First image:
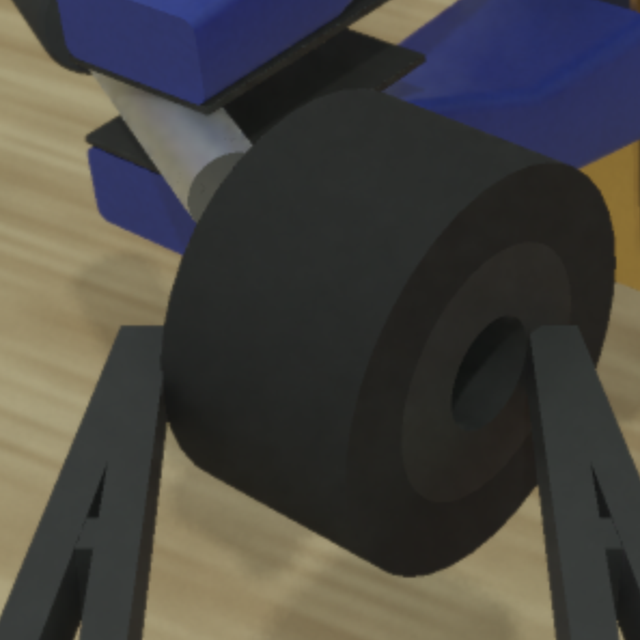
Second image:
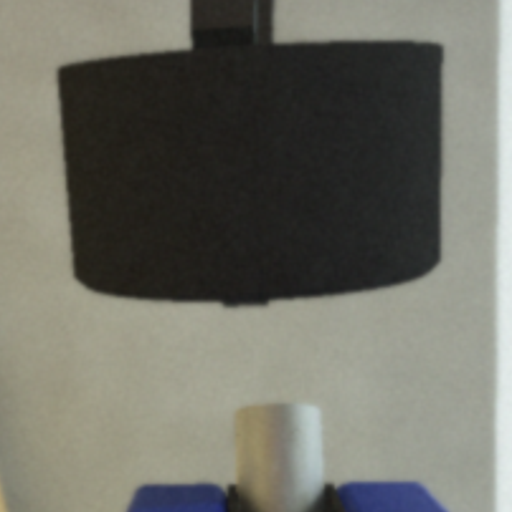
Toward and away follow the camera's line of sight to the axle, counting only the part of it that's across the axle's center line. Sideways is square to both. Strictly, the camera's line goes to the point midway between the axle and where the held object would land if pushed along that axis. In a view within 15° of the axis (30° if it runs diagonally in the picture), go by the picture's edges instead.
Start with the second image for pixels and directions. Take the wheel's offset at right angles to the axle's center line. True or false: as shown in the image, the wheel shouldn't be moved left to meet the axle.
True
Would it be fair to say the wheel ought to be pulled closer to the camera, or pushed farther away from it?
pushed
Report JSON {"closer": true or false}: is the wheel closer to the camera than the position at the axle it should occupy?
{"closer": true}
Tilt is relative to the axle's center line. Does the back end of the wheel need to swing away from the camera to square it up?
Yes
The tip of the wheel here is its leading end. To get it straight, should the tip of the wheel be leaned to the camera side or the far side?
Lean it 27° to the camera side.
